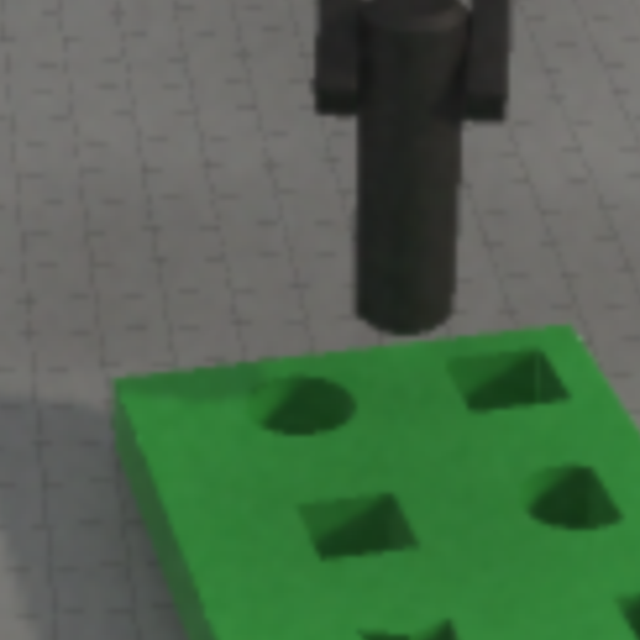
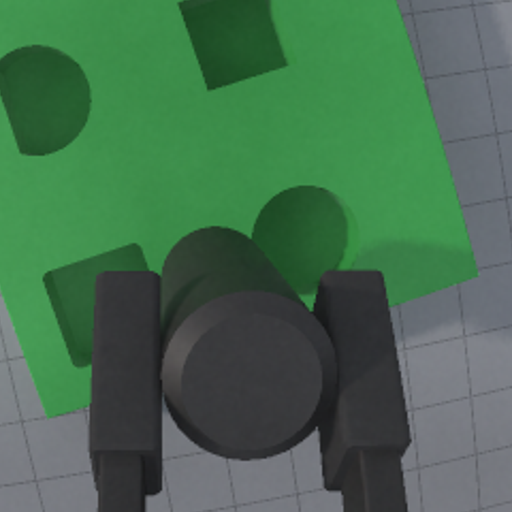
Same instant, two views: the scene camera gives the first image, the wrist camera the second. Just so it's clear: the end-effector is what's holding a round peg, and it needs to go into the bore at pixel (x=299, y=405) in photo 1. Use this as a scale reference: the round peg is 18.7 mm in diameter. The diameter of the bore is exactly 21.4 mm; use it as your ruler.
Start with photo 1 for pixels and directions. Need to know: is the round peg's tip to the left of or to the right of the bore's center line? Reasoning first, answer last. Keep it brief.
Tip at (403, 316), bore at (299, 405)
Gap along the axis ≈ 17.0 mm
Pushed straight in, it lands at (400, 396)
Its miss has a component of 101.0 px to the right
Scale that way ≈ 5.33 px/mm
Offset = 101.0 / 5.33 = 18.9 mm
Answer: Right

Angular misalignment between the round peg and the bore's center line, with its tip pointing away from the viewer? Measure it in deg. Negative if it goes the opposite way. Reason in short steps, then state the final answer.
If it were straight, the round peg would be seen about 60° from end-on
It's seen about 62° from end-on
Its rear end leans 62 - 60 = 2° away from the viewer, so its tip points toward the viewer
Answer: -2

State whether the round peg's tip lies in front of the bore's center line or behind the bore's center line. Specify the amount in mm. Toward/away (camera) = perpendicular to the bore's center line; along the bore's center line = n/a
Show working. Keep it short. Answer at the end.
Tip at (403, 316), bore at (299, 405)
Gap along the axis ≈ 17.0 mm
Pushed straight in, it lands at (400, 396)
Its miss has a component of 11.0 px away from the viewer
Scale that way ≈ 2.77 px/mm
Offset = 11.0 / 2.77 = 4.0 mm
Answer: 4.0 mm behind
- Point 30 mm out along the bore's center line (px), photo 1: (300, 262)
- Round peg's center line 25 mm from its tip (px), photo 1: (407, 193)
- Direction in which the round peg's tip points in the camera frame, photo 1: [-0.01, 0.81, 0.58]
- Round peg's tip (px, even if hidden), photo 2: (214, 279)
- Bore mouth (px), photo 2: (306, 240)
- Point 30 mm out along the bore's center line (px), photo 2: (337, 260)
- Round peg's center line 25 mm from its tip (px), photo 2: (225, 309)
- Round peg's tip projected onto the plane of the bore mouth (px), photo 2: (209, 266)
